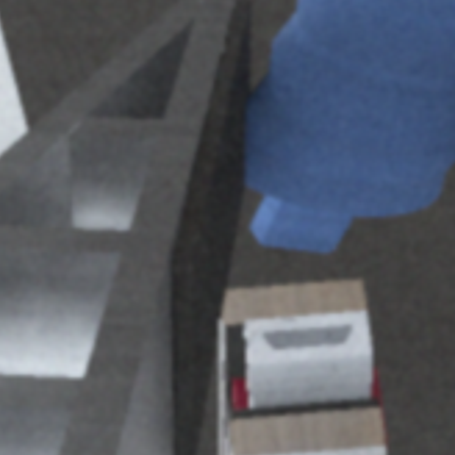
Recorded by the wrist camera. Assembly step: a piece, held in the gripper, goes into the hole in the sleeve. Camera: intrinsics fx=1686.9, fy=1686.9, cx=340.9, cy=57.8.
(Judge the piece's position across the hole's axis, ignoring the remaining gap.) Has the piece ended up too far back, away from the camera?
No
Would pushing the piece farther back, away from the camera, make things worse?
No
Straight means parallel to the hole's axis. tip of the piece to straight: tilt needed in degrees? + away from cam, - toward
-5°
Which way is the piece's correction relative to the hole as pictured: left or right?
Right
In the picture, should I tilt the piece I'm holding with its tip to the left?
No
